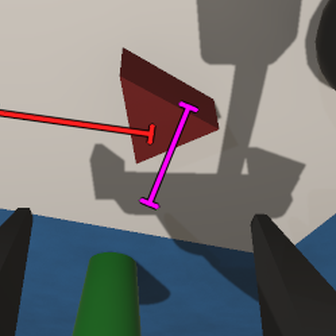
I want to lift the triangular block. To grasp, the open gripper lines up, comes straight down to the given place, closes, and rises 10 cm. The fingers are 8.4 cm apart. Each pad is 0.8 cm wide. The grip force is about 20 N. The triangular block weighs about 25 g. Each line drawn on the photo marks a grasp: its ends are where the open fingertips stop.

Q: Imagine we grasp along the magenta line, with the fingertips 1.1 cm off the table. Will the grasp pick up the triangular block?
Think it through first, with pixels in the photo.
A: Open fingertips: (149, 203) and (188, 106)
Way in: a finger hits the triangular block at (186, 116).
Answer: No.
